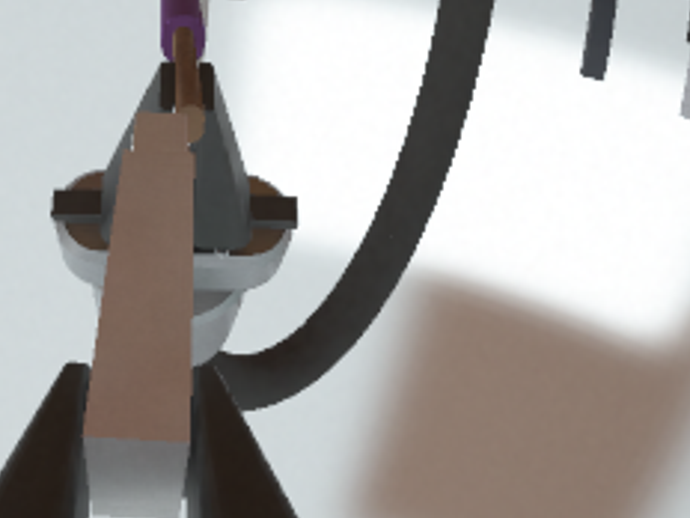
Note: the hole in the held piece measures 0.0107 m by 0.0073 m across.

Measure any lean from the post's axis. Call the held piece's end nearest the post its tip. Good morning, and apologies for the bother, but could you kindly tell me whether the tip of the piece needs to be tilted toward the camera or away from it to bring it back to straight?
Away
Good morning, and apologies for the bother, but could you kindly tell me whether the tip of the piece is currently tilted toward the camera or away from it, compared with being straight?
Toward
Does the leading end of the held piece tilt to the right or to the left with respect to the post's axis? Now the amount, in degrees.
Right, 2°
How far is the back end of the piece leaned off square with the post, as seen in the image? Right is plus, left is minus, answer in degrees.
-2°
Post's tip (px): (190, 124)
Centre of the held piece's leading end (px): (161, 140)
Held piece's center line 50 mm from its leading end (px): (149, 297)
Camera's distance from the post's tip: 16.6 cm
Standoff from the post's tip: 8.8 mm
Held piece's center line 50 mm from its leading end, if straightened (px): (161, 276)
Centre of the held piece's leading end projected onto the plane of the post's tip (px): (161, 124)
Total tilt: 6°
